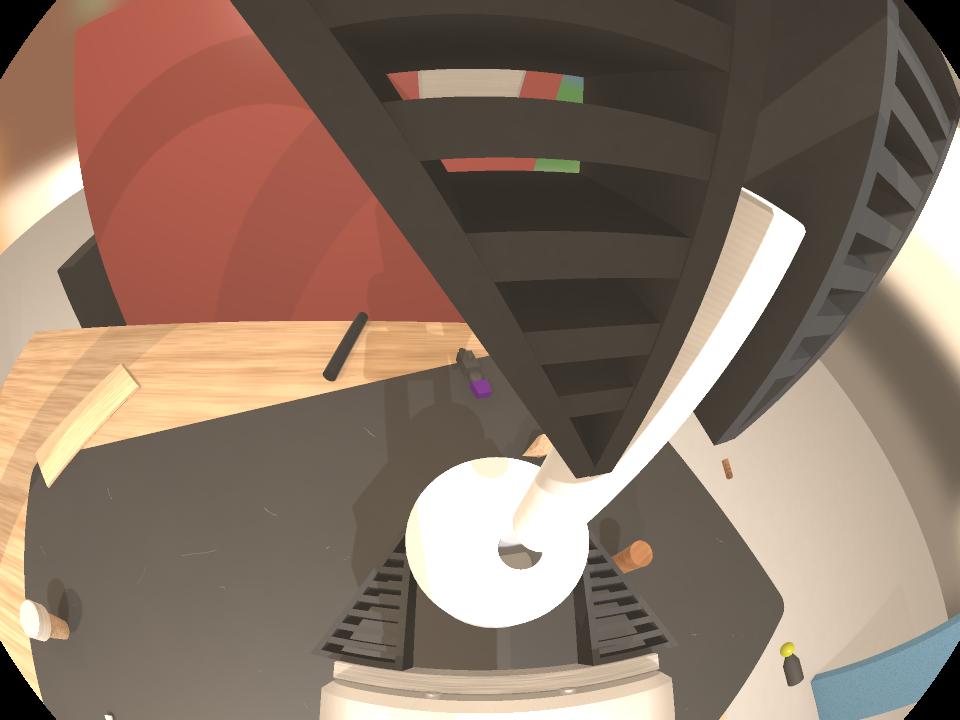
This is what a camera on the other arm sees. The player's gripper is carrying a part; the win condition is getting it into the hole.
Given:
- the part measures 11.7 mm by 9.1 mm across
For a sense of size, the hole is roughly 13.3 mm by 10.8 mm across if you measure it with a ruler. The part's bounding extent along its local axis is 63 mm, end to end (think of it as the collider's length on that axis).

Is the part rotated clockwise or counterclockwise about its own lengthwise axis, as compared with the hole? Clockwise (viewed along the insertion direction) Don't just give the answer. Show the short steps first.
Across its tip, its midline runs from (512, 519) to (569, 529)
Matched to the hole, that would run from (512, 528) to (568, 520)
So it's rolled about 18° clockwise
Final answer: clockwise
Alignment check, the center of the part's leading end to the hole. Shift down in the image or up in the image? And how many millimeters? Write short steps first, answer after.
Tip at (541, 524), hole at (520, 548)
Gap along the axis ≈ 34.9 mm
Pushed straight in, it lands at (521, 561)
Its miss has a component of 13.5 px down in the image
Scale that way ≈ 3.24 px/mm
Offset = 13.5 / 3.24 = 4.2 mm
Final answer: up, 4.2 mm
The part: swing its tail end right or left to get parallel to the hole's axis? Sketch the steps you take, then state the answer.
Tip at (541, 524)
50 mm back along its center line: (682, 318)
If it were straight, that would be at (627, 316)
The difference has a component of 59.5 px right
At about 9.8 px/mm, that's 59.5 / 9.8 = 6.1 mm
Its tail end leans asin(6.1 / 50) = 7° that way, so its tip points left
Final answer: left
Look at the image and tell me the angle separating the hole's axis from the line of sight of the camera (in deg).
16°
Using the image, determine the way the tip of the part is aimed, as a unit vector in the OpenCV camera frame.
[-0.12, 0.72, 0.69]
